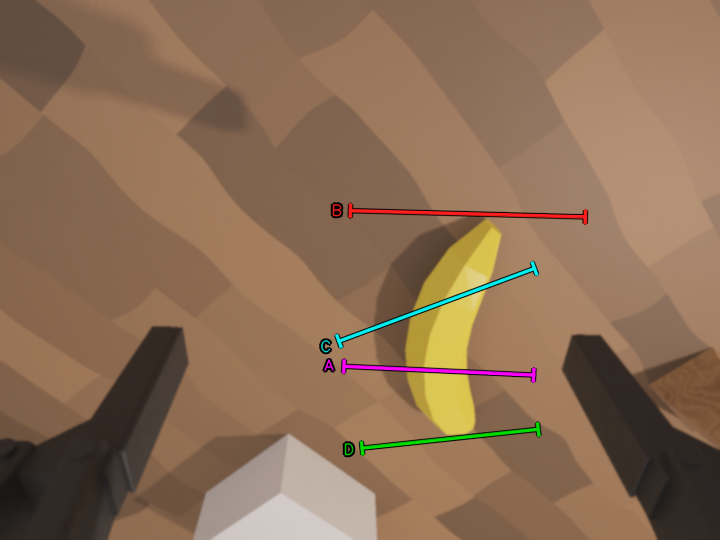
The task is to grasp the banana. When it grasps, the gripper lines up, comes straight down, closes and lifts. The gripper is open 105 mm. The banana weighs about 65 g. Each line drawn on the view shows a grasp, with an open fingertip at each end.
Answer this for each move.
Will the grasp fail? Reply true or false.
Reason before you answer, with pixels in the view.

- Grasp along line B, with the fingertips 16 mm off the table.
Open fingertips: [350, 210] and [585, 216]
Way in: clear.
Between the pads: nothing. They close 11 mm to the side of it.
Answer: true
